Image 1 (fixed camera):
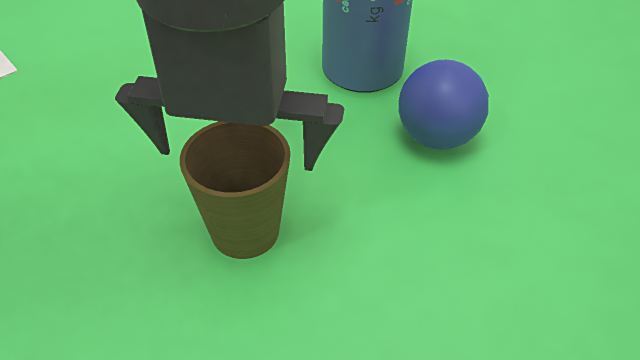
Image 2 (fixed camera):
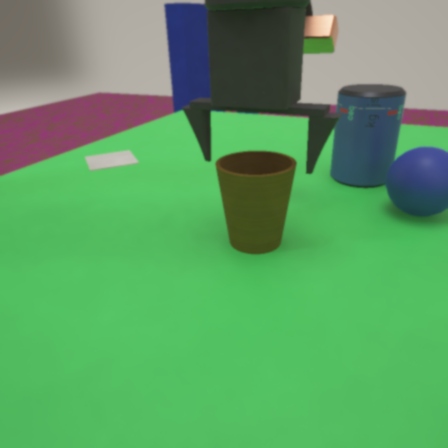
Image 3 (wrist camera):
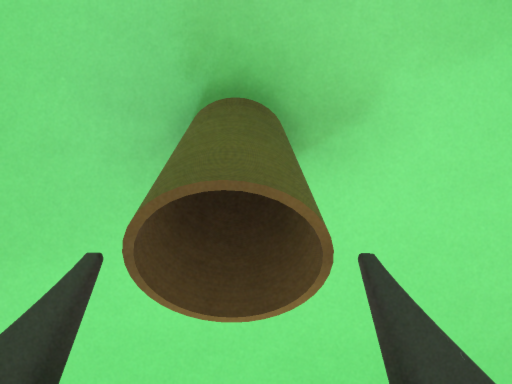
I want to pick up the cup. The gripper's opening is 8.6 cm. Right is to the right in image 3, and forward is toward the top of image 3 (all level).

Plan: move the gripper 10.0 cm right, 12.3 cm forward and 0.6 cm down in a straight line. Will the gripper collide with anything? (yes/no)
yes
